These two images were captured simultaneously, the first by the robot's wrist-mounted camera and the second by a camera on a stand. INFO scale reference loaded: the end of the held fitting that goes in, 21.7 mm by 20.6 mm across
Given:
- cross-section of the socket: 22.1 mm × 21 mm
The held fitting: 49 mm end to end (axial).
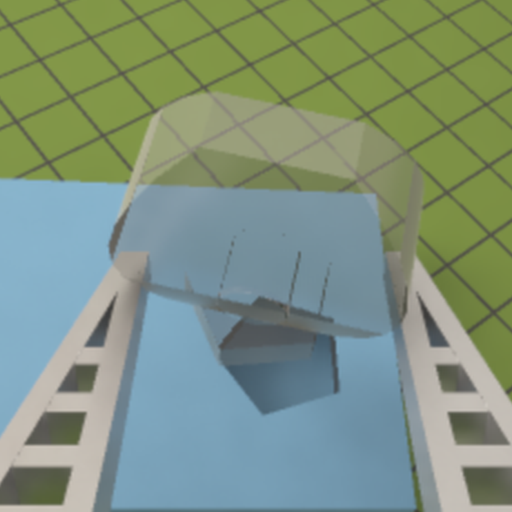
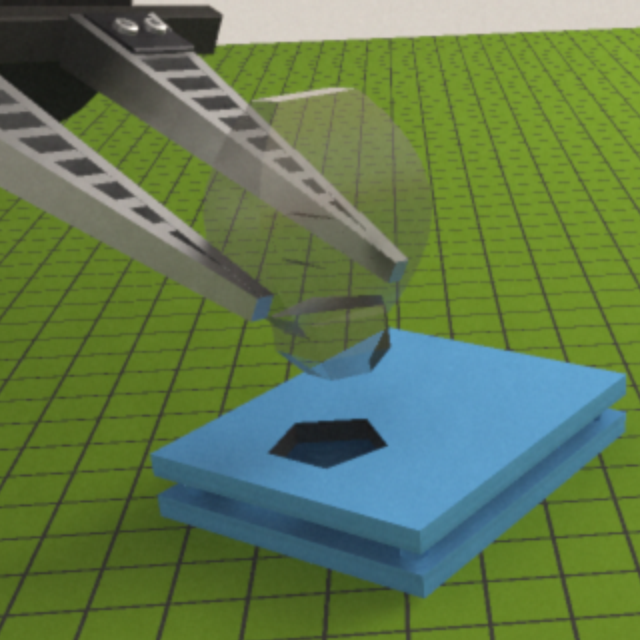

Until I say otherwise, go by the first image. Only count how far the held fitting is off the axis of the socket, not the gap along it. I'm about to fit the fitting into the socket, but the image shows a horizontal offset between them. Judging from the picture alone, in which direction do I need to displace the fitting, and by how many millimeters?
Right, 5.4 mm.
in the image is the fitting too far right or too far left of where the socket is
too far left
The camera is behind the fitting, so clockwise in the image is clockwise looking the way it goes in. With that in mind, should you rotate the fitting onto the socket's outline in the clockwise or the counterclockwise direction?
Rotate it in the counterclockwise direction.
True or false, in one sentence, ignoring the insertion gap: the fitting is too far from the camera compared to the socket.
False, it is not too far from the camera.
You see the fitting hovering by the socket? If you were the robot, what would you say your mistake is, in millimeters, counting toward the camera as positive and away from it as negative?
+1.5 mm
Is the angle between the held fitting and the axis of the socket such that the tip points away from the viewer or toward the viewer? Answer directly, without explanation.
Away
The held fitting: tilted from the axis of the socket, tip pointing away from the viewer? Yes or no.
Yes
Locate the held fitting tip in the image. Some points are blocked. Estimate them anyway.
[256, 318]
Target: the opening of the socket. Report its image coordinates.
[281, 353]
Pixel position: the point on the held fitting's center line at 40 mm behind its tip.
[276, 180]
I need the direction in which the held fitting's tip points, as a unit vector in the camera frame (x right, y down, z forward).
[-0.07, 0.50, 0.86]
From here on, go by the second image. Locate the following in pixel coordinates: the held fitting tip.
[341, 369]
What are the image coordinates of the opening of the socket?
[328, 441]
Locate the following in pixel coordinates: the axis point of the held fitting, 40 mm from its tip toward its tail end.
[312, 149]
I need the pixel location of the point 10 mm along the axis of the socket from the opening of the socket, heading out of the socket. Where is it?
[323, 391]
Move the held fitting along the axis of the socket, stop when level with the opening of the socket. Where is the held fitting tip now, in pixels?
[347, 429]
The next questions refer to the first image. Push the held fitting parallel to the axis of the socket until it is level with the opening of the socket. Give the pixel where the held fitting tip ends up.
[248, 353]
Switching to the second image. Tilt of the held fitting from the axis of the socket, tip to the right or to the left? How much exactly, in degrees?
Right, 2°
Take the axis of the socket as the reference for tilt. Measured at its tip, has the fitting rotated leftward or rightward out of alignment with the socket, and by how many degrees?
Rightward, 2°
